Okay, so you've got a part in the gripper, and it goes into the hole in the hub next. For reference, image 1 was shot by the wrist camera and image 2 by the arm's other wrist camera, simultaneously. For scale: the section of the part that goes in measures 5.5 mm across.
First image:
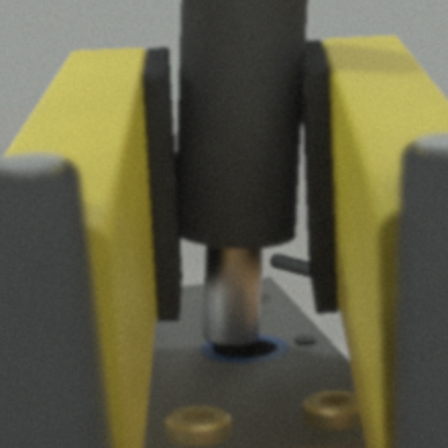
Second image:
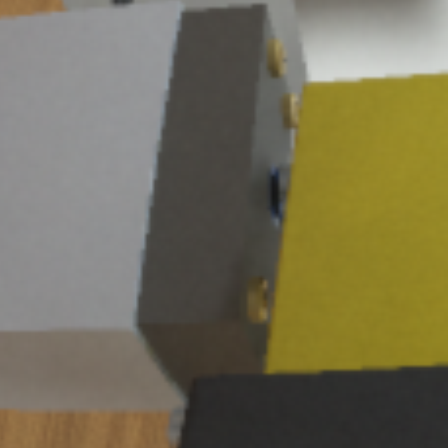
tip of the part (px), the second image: (275, 184)
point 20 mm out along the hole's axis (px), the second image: (421, 188)
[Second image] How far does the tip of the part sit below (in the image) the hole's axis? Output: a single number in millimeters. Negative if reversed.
-1.6
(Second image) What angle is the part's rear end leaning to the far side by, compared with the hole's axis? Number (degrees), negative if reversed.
+3
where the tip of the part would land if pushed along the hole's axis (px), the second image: (273, 184)
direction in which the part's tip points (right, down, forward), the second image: [-1.00, 0.00, 0.01]
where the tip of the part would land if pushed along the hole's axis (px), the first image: (230, 346)
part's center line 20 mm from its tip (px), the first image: (238, 139)
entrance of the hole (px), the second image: (274, 196)
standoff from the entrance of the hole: 0.3 mm
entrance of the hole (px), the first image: (244, 348)
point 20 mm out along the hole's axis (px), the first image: (238, 143)
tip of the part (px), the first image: (230, 343)
